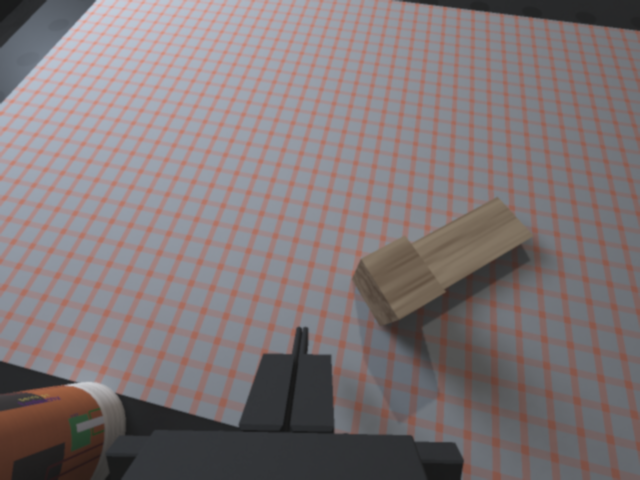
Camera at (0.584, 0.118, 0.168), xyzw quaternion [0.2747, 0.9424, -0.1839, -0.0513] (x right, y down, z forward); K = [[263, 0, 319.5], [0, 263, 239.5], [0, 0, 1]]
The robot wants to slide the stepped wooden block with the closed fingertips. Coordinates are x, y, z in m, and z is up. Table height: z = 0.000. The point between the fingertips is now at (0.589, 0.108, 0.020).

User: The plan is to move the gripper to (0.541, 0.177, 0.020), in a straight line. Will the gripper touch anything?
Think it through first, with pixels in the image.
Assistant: Path of the gripper's tip: (302, 335) to (461, 405)
Height above the table: 0.020 m to 0.020 m
Nothing is in the way.
Answer: No

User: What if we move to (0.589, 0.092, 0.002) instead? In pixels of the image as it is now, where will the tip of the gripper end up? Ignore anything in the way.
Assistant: (290, 312)

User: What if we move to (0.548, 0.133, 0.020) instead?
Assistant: (392, 333)

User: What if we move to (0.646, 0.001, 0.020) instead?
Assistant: (134, 231)

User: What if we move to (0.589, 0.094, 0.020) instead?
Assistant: (288, 310)
